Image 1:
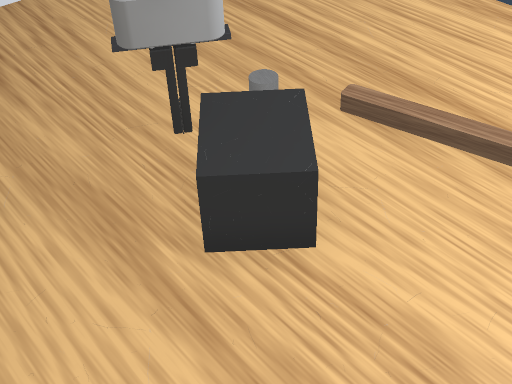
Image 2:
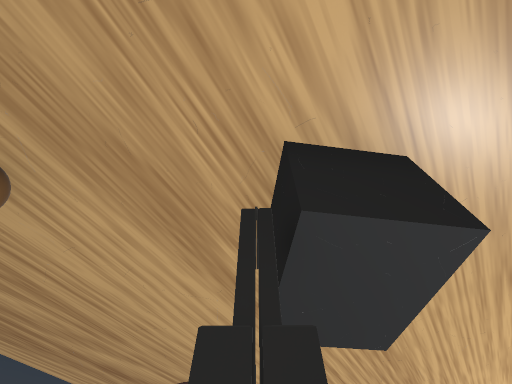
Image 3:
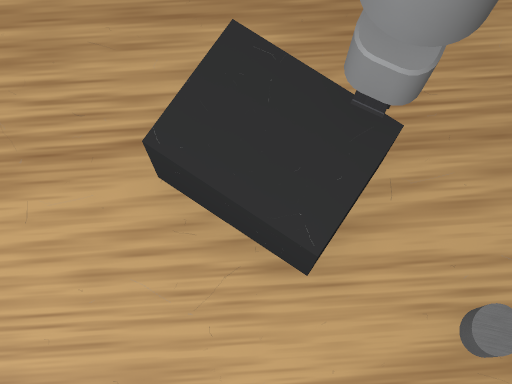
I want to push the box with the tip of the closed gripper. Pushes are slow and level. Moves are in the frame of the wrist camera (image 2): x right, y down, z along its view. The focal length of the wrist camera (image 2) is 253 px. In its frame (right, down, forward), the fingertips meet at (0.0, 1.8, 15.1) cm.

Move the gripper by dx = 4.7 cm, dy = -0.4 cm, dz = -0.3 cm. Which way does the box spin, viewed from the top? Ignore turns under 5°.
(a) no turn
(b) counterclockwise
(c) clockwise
c

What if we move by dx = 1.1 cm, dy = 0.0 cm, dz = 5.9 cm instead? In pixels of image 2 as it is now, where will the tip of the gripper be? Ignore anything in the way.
(269, 213)

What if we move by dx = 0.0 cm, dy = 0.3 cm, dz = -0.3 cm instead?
(256, 227)

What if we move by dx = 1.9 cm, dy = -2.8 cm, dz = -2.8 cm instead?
(294, 171)

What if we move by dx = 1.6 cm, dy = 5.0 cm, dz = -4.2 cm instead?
(294, 349)
